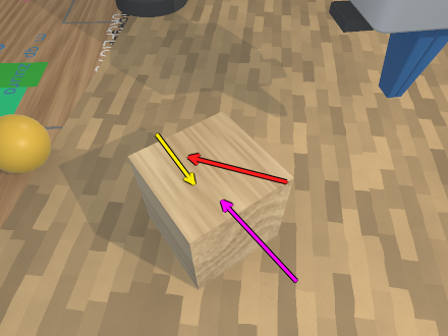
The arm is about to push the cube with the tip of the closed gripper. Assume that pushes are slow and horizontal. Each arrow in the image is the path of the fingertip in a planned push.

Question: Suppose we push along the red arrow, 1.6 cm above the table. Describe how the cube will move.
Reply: It slides, and turns counterclockwise by about 30° (seen from above).
